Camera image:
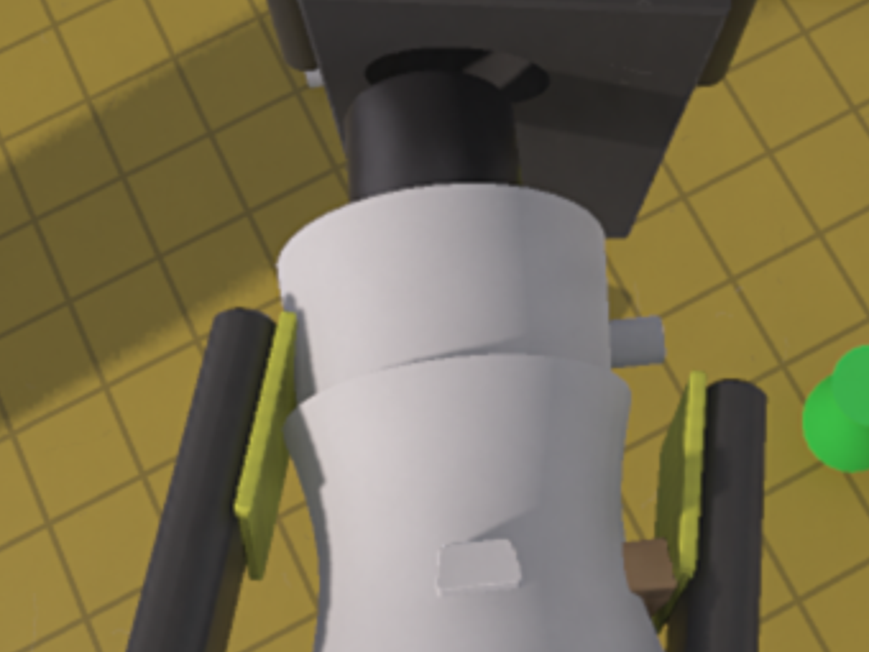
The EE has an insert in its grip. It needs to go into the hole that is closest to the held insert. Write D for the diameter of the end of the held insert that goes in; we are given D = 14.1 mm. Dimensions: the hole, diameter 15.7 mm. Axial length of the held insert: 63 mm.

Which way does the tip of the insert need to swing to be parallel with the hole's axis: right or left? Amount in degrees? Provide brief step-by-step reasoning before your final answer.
Tip at (428, 113)
30 mm back along its center line: (463, 458)
If it were straight, that would be at (413, 477)
The difference has a component of 48.4 px right
At about 13.05 px/mm, that's 48.4 / 13.05 = 3.7 mm
Its rear end leans asin(3.7 / 30) = 7° that way, so its tip points left
Answer: 7° right
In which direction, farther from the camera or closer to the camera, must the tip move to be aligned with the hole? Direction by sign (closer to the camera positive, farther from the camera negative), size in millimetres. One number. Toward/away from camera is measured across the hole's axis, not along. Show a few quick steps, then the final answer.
Tip at (428, 113), hole at (457, 79)
Gap along the axis ≈ 3.3 mm
Pushed straight in, it lands at (430, 75)
Its miss has a component of 1.9 px closer to the camera
Scale that way ≈ 3.87 px/mm
Offset = 1.9 / 3.87 = 0.5 mm
Answer: -0.5
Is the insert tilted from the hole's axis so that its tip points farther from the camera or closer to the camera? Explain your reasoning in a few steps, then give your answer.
If it were straight, the insert would be seen about 73° from end-on
It's seen about 60° from end-on
Its rear end leans 73 - 60 = 13° closer to the camera, so its tip points farther from the camera
Answer: Farther
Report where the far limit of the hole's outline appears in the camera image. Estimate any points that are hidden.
(456, 107)
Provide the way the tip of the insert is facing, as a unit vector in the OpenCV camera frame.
[-0.13, -0.90, 0.42]
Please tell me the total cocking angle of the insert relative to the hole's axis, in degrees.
15
